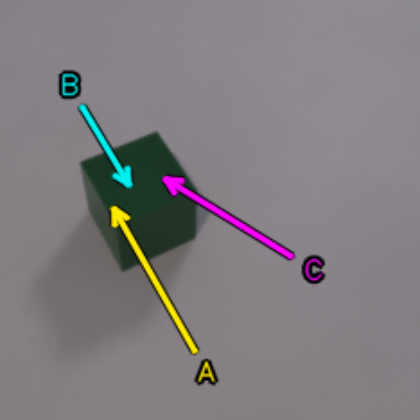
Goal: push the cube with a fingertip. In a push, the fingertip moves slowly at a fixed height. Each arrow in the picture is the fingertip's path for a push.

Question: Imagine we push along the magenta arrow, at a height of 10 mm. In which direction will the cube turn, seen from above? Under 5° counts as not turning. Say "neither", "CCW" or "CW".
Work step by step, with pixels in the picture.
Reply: The push goes from (290, 256) to (166, 179).
In the picture, it goes mostly left.
The center of mass is at (139, 201). Projected to the push's height, it's at (140, 206).
The push's line passes above the center of mass.
Pushing left, above the center of mass, turns it counterclockwise.
Answer: CCW
